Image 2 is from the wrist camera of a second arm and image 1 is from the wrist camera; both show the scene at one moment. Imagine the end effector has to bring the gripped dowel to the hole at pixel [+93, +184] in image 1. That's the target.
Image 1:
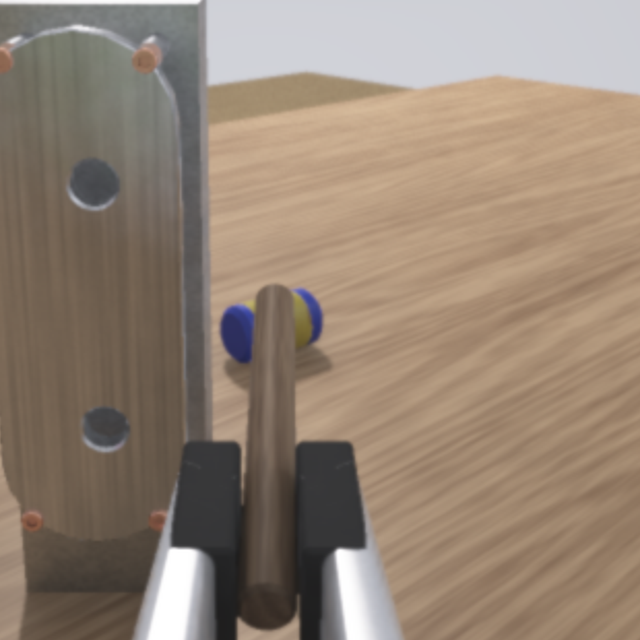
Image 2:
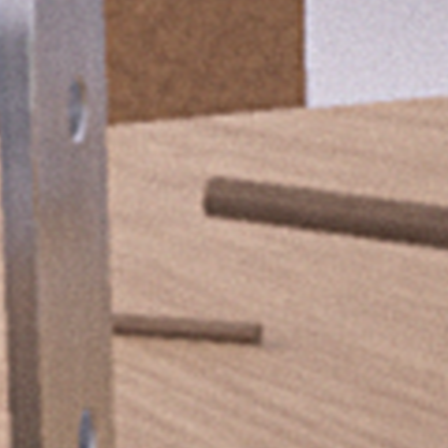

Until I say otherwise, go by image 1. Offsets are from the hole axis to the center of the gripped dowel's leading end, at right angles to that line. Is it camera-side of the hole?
No.
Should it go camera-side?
Yes.
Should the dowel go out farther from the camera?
No
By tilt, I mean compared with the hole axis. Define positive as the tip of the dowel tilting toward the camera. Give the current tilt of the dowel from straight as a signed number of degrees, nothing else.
7
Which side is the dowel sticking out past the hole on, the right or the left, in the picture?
right
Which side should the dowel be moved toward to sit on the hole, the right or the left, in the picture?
left
